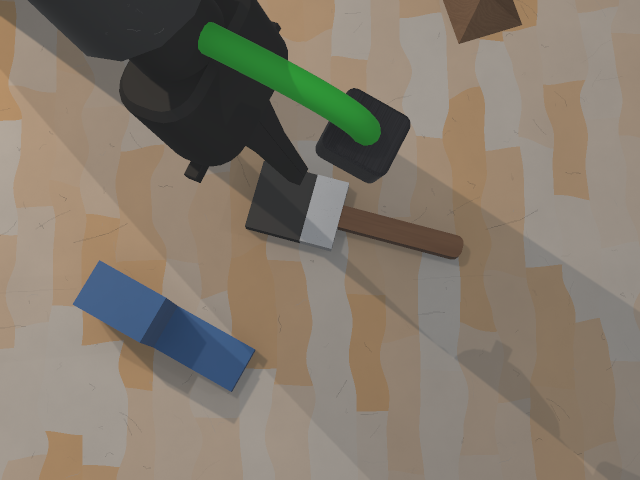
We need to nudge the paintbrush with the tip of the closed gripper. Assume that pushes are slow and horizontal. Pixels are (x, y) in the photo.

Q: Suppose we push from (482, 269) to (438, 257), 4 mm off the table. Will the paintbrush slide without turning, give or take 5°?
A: Yes
